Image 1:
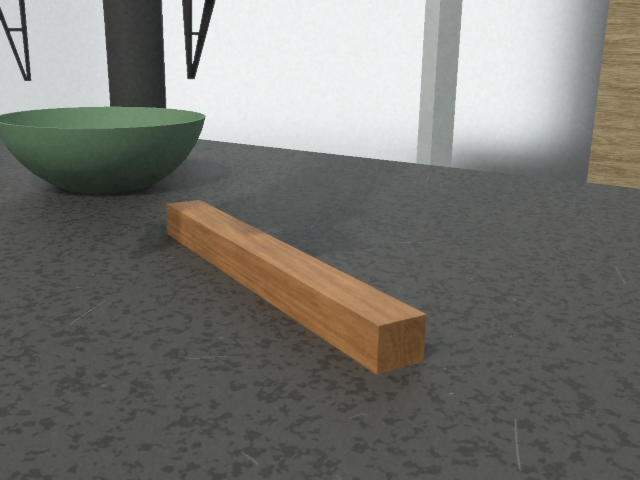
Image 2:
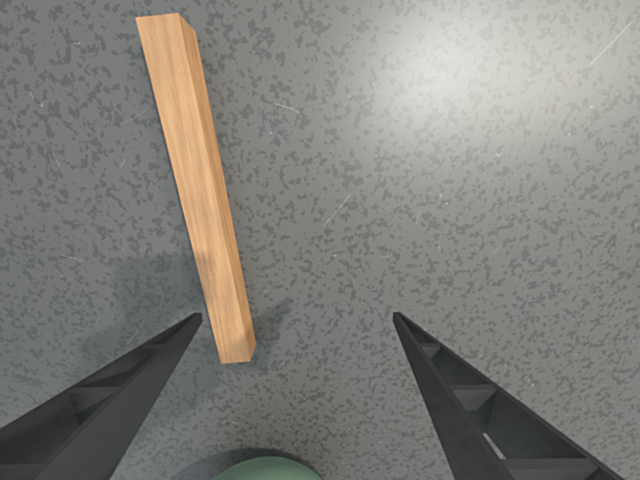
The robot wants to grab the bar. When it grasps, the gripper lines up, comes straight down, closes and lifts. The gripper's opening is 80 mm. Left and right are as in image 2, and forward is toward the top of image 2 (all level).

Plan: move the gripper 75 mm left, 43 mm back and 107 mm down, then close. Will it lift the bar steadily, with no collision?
Yes.

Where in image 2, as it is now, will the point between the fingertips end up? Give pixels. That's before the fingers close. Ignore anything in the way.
[221, 290]

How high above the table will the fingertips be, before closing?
10 mm

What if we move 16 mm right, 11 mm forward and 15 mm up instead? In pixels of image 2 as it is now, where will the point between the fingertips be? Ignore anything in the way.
[339, 314]

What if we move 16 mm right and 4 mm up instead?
[337, 321]

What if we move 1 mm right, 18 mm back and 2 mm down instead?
[300, 349]

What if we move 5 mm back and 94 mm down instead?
[306, 253]

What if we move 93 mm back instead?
[302, 470]

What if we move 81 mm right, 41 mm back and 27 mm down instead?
[444, 351]

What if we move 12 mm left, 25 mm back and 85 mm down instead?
[291, 282]
